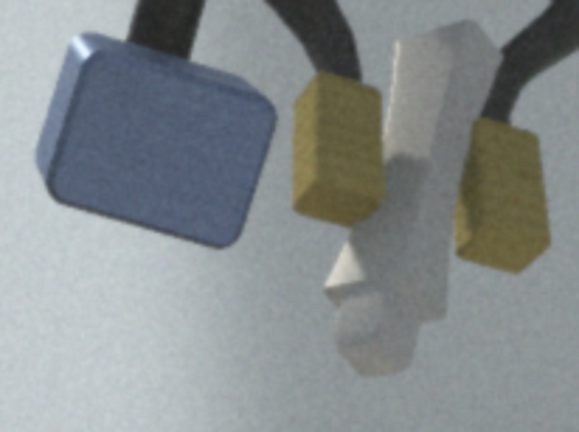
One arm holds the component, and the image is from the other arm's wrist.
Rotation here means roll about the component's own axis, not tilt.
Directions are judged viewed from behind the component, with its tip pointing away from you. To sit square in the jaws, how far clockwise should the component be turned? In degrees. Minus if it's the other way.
30
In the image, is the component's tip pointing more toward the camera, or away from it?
Toward
